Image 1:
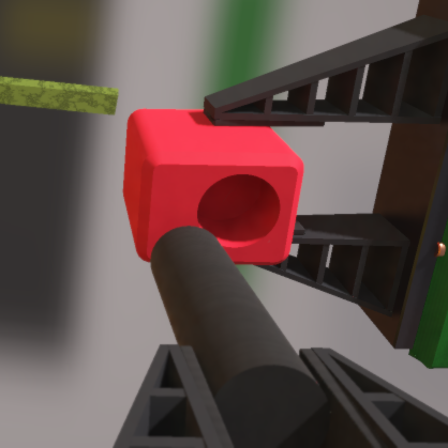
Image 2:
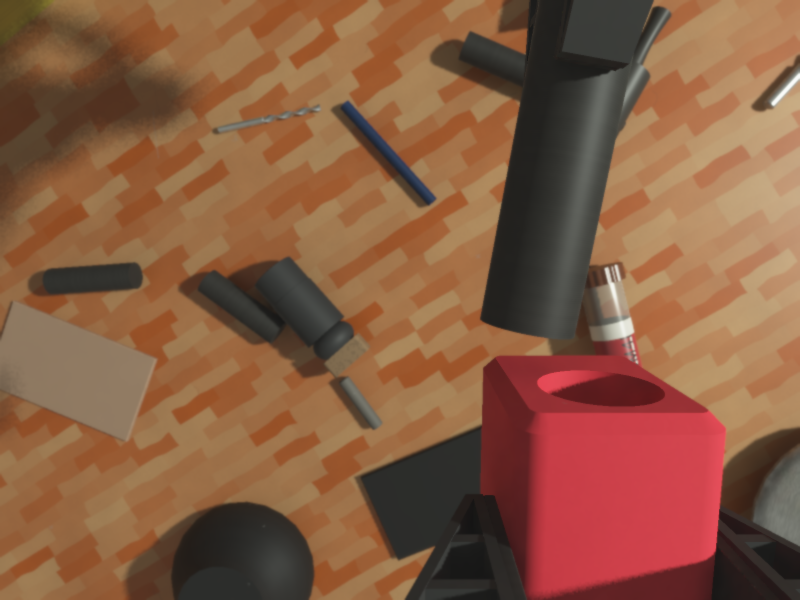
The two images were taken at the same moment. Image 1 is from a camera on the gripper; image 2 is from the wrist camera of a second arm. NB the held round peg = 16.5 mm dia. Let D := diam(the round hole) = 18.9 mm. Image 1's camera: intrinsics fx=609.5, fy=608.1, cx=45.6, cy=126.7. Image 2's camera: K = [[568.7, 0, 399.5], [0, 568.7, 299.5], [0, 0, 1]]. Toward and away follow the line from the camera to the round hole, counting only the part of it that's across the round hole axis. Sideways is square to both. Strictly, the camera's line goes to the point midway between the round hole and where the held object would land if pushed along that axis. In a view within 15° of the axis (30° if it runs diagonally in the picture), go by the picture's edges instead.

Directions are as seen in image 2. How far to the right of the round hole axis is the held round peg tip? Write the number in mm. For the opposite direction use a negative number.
-12.0

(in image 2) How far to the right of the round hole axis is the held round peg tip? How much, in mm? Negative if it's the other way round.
-12.0

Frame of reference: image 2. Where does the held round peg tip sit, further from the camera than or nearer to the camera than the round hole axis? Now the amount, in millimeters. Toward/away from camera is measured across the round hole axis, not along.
9.4 mm further

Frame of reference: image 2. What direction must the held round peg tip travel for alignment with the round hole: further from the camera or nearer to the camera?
nearer

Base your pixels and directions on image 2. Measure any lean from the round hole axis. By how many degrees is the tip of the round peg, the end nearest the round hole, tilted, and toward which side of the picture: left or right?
8.8° to the left

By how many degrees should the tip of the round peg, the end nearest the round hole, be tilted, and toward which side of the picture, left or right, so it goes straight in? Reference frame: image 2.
8.8° to the right

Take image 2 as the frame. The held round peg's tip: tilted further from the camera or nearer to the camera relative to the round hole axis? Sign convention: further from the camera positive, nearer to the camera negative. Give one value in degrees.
-3.1

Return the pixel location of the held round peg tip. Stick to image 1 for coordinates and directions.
(187, 260)

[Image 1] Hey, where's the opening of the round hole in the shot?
(238, 211)

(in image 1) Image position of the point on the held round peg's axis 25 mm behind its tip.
(215, 315)

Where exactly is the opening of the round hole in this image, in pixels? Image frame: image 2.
(599, 386)

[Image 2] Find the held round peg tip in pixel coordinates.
(526, 327)

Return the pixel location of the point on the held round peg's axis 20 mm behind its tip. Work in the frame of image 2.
(548, 214)

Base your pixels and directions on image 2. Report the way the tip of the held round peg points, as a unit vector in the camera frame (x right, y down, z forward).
[-0.16, 0.98, 0.13]

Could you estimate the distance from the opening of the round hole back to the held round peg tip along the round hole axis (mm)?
7.0

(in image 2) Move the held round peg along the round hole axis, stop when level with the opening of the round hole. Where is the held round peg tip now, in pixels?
(525, 366)

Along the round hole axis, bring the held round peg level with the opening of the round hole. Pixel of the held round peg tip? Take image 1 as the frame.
(181, 244)
